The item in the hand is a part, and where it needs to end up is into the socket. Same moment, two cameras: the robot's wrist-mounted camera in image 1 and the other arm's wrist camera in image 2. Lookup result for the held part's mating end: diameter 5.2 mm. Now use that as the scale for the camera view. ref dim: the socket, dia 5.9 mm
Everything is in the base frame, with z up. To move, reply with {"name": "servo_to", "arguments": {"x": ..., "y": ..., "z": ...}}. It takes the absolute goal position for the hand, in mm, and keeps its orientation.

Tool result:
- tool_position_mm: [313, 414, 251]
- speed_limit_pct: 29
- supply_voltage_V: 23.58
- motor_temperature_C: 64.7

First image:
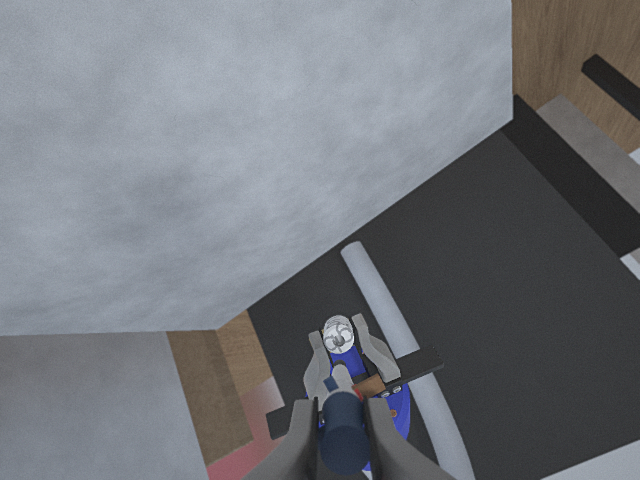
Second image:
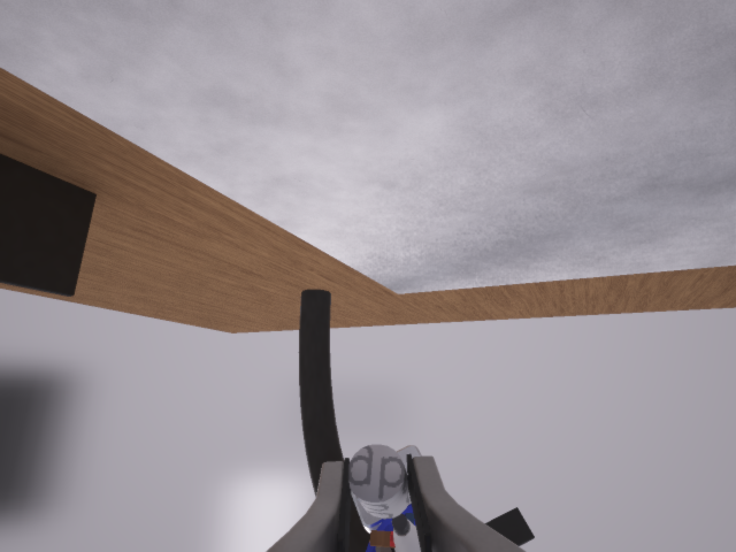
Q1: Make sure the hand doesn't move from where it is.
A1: {"name": "servo_to", "arguments": {"x": 313, "y": 414, "z": 251}}

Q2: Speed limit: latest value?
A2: 29%
